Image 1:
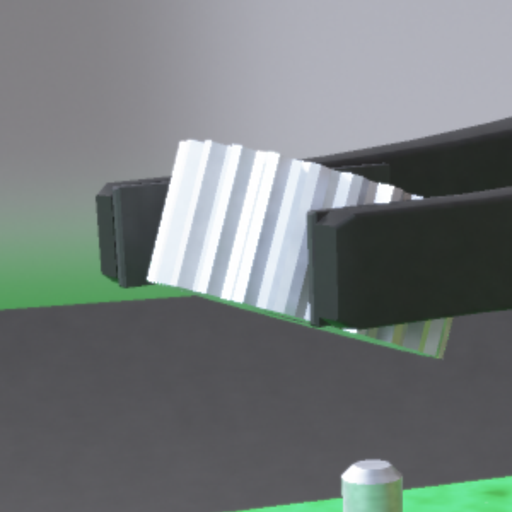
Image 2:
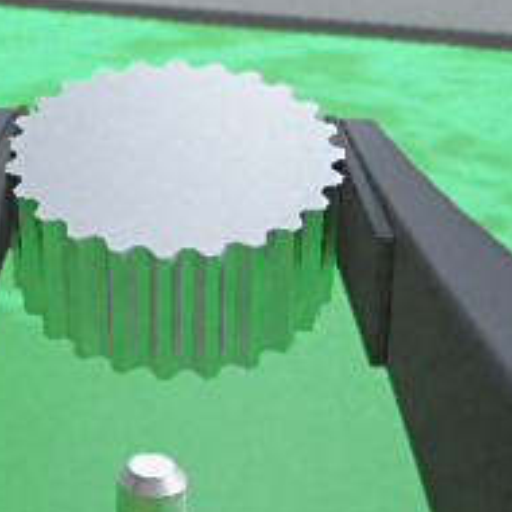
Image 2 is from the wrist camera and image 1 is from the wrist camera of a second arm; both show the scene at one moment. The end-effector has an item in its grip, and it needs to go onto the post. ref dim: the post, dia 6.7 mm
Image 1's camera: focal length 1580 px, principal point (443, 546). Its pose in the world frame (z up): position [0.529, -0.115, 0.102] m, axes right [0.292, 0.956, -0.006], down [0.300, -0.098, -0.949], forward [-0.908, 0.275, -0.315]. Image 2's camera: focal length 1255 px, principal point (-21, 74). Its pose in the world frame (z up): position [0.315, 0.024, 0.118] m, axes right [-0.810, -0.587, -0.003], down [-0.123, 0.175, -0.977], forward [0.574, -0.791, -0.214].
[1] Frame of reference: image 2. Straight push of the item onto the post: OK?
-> No. Tilt the item's upper end 19.7° to the far side, pivoting on its leading end. Move the item 1.3 mm left and 8.9 mm to the near side. Then push it straight on.
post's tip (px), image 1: (372, 464)
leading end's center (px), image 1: (296, 320)
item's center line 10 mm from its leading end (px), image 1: (320, 225)
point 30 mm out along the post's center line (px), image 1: (366, 186)
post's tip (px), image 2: (151, 465)
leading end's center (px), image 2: (171, 264)
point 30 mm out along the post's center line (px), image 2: (160, 163)
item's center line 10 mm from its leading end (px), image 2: (171, 183)
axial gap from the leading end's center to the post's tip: 17.0 mm
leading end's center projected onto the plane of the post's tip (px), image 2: (166, 422)
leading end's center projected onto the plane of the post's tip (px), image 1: (302, 478)
